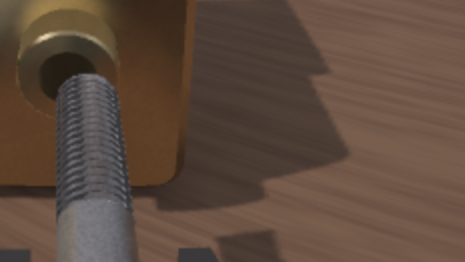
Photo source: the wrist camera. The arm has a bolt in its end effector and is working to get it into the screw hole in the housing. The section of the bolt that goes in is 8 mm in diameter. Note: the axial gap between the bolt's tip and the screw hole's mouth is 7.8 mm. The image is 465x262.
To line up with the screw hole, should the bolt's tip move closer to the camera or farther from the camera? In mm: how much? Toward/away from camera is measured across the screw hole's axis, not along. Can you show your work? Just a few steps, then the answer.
Tip at (87, 98), screw hole at (67, 78)
Gap along the axis ≈ 7.8 mm
Pushed straight in, it lands at (87, 68)
Its miss has a component of 10.2 px closer to the camera
Scale that way ≈ 6.28 px/mm
Offset = 10.2 / 6.28 = 1.6 mm
Final answer: 1.6 mm farther
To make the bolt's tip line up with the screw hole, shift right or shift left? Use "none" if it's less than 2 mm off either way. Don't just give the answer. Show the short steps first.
Tip at (87, 98), screw hole at (67, 78)
Gap along the axis ≈ 7.8 mm
Pushed straight in, it lands at (87, 68)
Its miss has a component of 19.1 px right
Scale that way ≈ 7.32 px/mm
Offset = 19.1 / 7.32 = 2.6 mm
Final answer: Left
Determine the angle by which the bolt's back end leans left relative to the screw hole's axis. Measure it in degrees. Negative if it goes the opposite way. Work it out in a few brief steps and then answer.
Tip at (87, 98)
20 mm back along its center line: (93, 203)
If it were straight, that would be at (87, 199)
The difference has a component of 6.9 px right
At about 9.76 px/mm, that's 6.9 / 9.76 = 0.7 mm
Its back end leans asin(0.7 / 20) = 2° that way, so its tip points left
Final answer: -2
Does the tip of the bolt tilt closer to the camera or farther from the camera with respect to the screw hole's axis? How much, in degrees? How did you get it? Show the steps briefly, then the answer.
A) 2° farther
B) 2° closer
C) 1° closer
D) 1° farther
If it were straight, the bolt would be seen about 32° from end-on
It's seen about 34° from end-on
Its back end leans 34 - 32 = 2° farther from the camera, so its tip points closer to the camera
Final answer: B
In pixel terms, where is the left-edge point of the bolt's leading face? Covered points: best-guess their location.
(56, 98)
